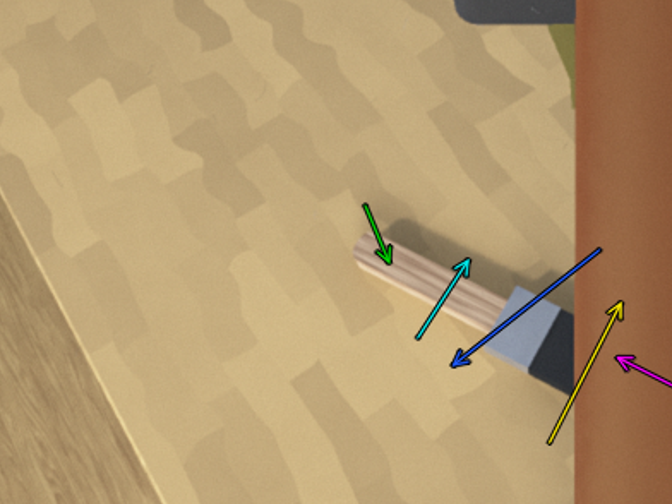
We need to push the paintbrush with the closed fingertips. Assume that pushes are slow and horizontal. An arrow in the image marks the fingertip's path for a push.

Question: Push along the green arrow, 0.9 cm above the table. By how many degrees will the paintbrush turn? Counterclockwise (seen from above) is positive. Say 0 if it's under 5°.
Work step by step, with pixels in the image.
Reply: The push goes from (365, 205) to (388, 261).
In the image, it goes mostly down.
The center of mass is at (504, 320).
The push's line passes left of the center of mass.
Pushing down, left of the center of mass, turns it counterclockwise.
Answer: 10
